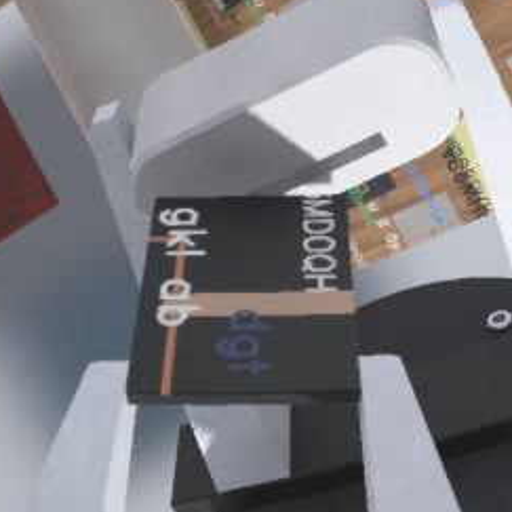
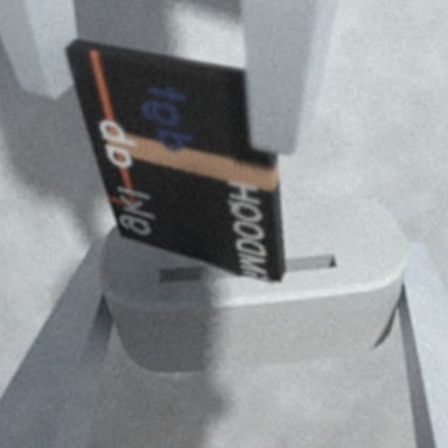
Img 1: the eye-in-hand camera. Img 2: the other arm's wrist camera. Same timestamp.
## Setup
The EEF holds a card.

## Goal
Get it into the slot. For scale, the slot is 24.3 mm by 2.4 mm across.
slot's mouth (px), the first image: (298, 178)
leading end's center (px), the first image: (250, 201)
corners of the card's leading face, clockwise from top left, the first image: (155, 196), (345, 192), (345, 205), (157, 208)
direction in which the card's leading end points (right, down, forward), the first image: [-0.02, -0.51, 0.86]
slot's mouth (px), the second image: (247, 269)
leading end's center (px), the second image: (199, 255)
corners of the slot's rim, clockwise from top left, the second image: (158, 268), (333, 253), (337, 267), (158, 282)
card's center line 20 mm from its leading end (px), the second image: (176, 145)
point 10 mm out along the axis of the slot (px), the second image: (244, 221)
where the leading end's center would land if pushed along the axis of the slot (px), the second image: (201, 264)
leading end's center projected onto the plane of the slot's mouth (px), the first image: (250, 190)
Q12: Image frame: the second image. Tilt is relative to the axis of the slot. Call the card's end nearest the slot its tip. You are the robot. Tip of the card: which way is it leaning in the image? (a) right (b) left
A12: a
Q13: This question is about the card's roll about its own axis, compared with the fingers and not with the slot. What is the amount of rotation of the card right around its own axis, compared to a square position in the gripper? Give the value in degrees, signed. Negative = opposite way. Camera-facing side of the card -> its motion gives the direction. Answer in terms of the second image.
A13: -0.1
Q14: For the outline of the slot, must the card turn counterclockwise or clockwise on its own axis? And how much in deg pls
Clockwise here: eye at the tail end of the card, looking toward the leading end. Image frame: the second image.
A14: 27.2 degrees counterclockwise
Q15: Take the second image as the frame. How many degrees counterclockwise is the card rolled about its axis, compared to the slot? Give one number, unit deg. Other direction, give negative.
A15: -27.2
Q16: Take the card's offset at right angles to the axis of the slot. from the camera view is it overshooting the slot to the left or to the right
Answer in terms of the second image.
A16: to the left
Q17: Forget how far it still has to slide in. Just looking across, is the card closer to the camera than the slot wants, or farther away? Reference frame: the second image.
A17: farther away
